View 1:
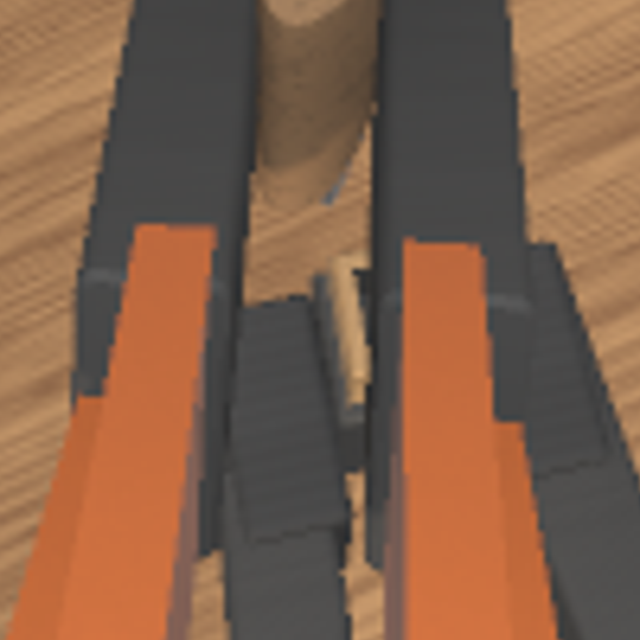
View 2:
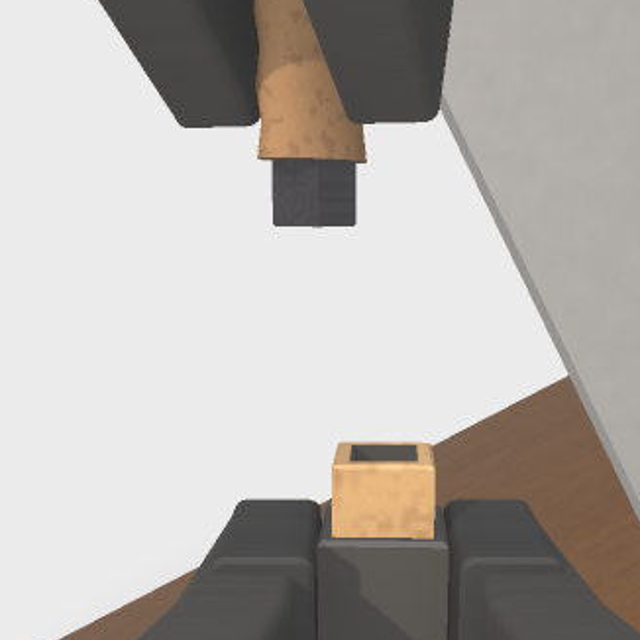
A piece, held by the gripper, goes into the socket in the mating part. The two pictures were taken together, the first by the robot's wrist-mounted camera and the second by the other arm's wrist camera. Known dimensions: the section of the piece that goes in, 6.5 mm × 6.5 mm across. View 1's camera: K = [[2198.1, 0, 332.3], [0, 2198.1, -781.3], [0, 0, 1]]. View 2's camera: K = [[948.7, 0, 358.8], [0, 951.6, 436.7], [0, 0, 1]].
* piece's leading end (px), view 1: (313, 158)
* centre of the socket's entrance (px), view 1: (399, 303)
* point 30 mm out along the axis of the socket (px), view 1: (417, 171)
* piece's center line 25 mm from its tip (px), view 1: (321, 25)
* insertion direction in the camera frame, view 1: [-0.03, 0.71, 0.70]
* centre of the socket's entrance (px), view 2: (384, 453)
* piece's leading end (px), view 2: (314, 226)
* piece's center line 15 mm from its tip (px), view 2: (313, 80)
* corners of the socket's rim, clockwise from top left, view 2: (352, 444), (417, 445), (418, 462), (348, 461)
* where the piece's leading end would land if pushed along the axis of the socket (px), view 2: (317, 441)
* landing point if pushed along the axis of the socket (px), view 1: (307, 264)
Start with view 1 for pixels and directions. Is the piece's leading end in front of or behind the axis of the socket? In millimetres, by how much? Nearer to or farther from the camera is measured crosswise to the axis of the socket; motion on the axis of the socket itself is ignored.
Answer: behind, 2.5 mm
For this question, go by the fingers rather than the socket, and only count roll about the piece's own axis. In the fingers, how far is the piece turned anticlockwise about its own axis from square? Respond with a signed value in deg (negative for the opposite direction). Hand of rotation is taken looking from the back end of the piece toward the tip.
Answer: -22
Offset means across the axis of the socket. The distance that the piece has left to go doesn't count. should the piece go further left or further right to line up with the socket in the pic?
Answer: further right
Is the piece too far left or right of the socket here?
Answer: left
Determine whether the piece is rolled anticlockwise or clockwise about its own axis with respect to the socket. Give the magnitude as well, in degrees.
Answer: clockwise, 35°
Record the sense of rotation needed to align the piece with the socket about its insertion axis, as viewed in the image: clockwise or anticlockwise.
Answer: anticlockwise
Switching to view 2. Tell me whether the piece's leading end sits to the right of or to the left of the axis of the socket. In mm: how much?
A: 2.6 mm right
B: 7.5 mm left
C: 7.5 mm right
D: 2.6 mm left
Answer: B
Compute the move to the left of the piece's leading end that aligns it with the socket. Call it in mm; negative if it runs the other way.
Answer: -7.5
